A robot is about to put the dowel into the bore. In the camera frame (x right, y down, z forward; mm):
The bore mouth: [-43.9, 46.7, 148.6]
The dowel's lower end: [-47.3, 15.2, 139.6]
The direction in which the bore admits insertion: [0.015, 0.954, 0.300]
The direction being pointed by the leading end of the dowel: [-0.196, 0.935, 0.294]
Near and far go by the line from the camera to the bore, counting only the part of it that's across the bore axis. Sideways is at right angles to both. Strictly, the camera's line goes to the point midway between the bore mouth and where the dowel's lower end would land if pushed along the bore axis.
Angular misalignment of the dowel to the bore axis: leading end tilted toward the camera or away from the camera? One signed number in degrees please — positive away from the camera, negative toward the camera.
4

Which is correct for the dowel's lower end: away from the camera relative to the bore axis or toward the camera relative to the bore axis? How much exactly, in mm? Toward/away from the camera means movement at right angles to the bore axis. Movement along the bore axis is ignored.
Away, 1.8 mm

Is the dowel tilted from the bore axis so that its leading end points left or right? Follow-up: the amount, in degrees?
Left, 11°

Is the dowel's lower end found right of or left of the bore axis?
Left
